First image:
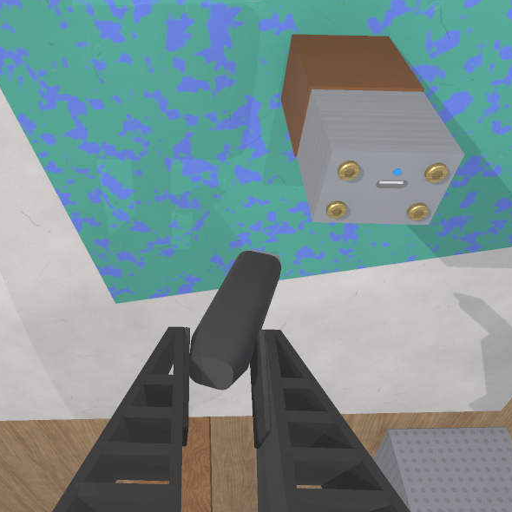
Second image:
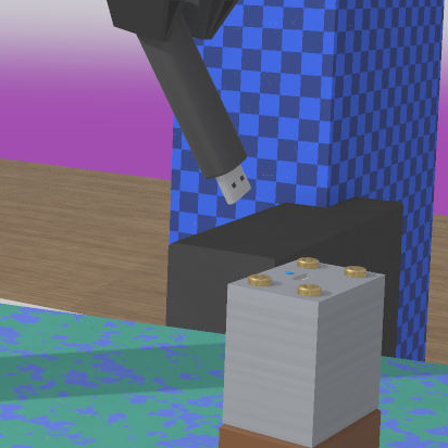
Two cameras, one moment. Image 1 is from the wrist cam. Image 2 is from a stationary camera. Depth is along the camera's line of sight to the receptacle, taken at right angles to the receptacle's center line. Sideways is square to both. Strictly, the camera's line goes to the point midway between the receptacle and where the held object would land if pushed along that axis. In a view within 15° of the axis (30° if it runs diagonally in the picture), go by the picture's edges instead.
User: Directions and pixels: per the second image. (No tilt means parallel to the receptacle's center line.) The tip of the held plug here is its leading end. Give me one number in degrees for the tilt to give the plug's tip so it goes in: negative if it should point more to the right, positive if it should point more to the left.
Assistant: +26°
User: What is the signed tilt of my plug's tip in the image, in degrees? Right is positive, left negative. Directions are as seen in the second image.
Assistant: 26°
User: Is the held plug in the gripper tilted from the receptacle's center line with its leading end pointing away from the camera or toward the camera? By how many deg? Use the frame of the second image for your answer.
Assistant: away, 6°
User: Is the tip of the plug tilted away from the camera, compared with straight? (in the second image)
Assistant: Yes
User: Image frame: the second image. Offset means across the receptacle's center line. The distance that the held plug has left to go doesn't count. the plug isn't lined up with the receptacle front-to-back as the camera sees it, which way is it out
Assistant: forward, toward the camera
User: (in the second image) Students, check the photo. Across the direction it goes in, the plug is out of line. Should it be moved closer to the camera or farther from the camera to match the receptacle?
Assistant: Farther
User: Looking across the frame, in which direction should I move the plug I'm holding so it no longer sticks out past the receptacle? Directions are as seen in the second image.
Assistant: To the right.
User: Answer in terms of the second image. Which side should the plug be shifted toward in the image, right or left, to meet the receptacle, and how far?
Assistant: Right, 15.4 mm
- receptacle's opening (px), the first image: (391, 184)
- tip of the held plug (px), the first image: (263, 256)
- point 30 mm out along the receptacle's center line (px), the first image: (427, 262)
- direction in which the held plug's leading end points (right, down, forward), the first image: [0.32, -0.41, 0.85]
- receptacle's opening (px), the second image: (303, 276)
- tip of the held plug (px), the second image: (239, 196)
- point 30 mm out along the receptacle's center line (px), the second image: (309, 155)
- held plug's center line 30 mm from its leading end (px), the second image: (181, 72)
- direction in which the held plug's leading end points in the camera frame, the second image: [0.42, 0.90, 0.15]
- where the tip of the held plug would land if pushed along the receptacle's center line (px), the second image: (235, 310)
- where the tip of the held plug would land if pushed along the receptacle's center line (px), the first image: (255, 192)
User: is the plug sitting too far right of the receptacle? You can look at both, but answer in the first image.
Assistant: no
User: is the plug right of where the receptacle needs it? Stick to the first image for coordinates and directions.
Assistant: no
